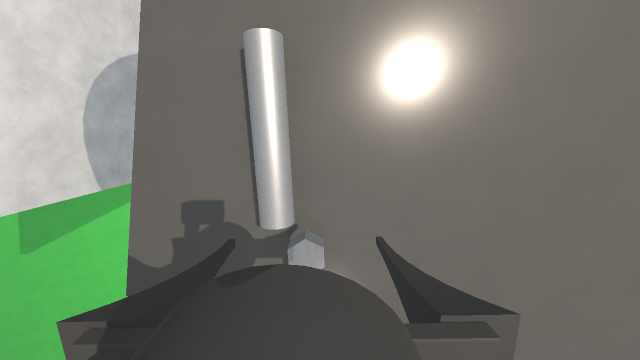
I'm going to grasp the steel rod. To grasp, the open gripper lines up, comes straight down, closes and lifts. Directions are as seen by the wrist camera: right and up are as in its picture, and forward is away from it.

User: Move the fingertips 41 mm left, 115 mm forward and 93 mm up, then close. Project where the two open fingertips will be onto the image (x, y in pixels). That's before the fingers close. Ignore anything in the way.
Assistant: [234, 128] and [312, 126]

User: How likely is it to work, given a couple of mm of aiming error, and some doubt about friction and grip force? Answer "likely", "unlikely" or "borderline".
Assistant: borderline

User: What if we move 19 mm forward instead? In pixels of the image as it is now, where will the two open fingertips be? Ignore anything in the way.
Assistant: [245, 234] and [369, 232]

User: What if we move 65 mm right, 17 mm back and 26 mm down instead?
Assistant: [347, 300] and [507, 297]

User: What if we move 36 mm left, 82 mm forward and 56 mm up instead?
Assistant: [227, 159] and [317, 158]
